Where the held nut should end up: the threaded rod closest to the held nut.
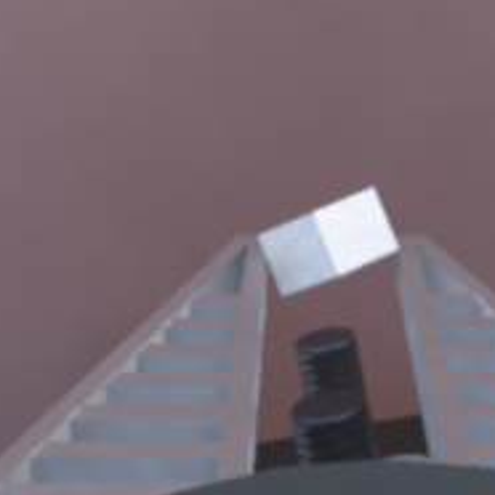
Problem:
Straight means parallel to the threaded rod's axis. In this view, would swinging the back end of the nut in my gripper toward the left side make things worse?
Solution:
Yes
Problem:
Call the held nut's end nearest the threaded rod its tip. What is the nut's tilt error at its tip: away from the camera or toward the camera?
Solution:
The tip is off by 12° toward the camera.
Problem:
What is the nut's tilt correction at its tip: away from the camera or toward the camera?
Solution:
The tip needs 12° away from the camera.
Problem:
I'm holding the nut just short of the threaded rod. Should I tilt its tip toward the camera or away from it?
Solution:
Away from the camera.
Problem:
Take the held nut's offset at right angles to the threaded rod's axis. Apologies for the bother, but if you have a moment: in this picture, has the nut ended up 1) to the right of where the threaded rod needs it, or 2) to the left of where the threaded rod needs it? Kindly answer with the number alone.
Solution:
1
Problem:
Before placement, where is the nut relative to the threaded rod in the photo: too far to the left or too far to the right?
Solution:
It's too far to the right.
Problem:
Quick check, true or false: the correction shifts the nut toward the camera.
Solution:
True
